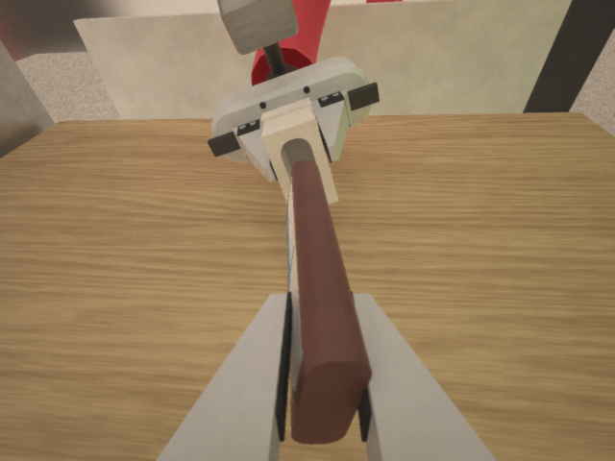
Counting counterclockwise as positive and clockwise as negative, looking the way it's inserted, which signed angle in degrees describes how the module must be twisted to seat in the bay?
25°
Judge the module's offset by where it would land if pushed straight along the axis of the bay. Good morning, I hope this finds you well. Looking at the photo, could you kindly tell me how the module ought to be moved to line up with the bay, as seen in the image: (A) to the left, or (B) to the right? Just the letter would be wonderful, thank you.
B
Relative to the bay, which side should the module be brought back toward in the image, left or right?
Right
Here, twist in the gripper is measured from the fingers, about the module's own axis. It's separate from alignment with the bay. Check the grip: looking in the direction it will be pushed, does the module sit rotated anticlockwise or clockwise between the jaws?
It sits rotated clockwise between the jaws.
